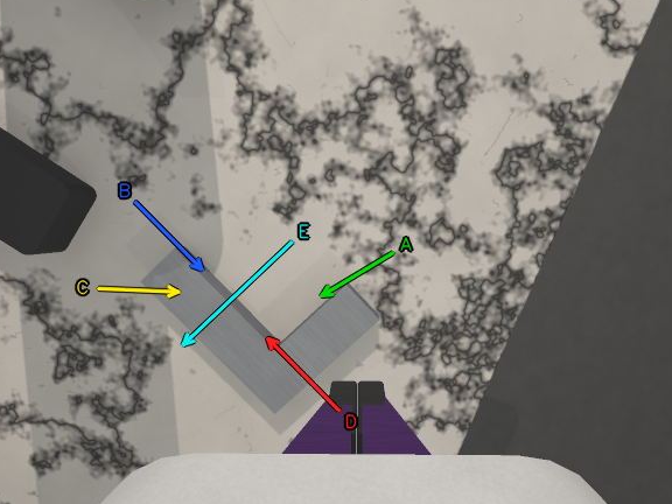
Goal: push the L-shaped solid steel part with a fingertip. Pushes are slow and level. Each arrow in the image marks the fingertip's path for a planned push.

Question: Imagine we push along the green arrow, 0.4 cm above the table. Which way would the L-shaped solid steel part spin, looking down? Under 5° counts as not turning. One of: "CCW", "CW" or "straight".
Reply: straight
